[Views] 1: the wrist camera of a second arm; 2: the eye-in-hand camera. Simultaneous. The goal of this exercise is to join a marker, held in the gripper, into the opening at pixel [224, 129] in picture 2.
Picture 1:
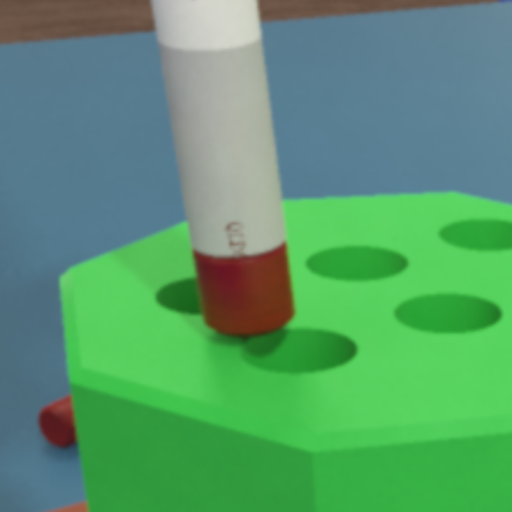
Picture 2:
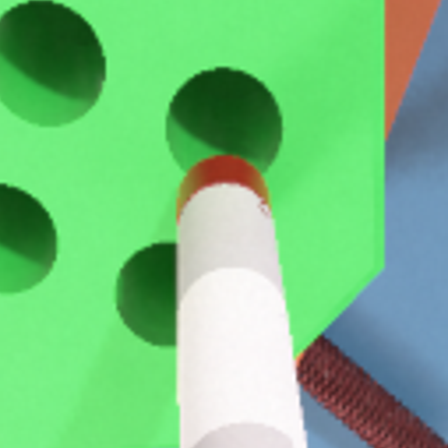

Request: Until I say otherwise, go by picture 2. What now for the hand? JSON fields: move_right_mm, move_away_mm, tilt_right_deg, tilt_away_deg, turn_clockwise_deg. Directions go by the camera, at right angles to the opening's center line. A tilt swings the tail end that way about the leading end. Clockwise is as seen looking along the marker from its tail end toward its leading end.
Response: {"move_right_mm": -0.5, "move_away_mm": -7.9, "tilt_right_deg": -3, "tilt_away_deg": -1, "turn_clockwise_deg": 0}
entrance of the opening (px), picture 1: (299,350)
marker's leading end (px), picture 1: (250,322)
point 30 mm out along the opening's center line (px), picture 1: (283,114)
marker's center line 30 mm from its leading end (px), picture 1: (217,88)
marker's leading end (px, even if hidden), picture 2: (223,198)
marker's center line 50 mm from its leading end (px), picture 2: (237,379)
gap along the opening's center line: 2 mm
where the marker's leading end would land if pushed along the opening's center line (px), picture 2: (223,194)
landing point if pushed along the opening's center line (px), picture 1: (251,335)

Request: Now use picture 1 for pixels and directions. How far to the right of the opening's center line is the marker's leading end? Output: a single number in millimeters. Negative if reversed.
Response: -6

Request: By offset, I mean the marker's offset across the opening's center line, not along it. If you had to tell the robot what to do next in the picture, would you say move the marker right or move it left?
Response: I'd say move it right.

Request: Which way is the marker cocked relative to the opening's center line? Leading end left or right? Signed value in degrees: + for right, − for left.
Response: 3.0
